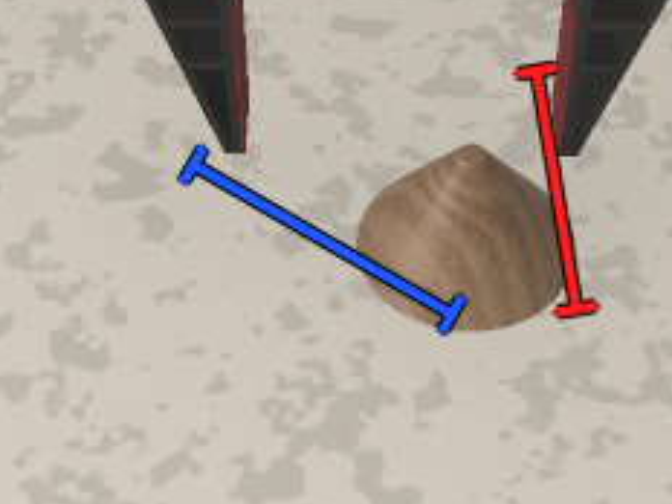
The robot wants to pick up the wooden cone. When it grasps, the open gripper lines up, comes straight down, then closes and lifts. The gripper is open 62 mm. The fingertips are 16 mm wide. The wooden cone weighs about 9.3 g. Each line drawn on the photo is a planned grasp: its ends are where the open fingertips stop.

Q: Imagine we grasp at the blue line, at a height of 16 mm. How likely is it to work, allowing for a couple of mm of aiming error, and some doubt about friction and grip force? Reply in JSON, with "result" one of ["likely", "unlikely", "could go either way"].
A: {"result": "unlikely"}
